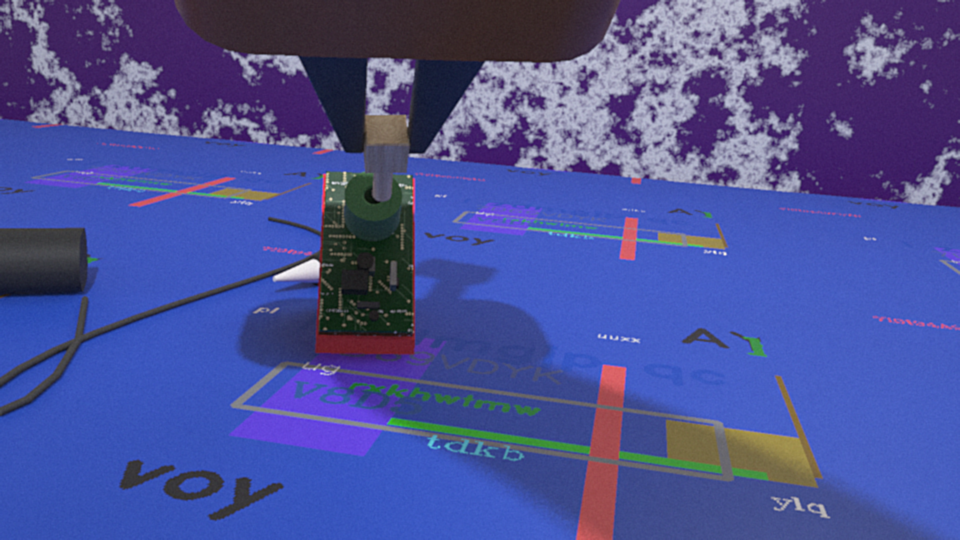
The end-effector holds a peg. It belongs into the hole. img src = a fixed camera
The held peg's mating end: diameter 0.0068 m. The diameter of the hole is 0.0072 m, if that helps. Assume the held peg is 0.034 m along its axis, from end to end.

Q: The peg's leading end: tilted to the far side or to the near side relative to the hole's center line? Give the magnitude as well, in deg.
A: 11° to the near side

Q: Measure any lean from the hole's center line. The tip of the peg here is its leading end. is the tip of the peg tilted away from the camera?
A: no

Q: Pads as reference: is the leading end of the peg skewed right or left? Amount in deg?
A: 1° left

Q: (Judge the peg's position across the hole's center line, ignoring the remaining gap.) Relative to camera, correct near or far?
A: Far

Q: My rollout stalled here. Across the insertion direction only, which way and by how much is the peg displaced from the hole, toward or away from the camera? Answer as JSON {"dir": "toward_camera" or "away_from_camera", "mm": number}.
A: {"dir": "toward_camera", "mm": 1.5}
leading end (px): [381, 194]
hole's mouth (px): [373, 195]
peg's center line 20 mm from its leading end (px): [384, 157]
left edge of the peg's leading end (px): [372, 194]
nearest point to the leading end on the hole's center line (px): [373, 190]
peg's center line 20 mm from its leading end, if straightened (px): [384, 166]
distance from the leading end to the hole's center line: 3.3 mm
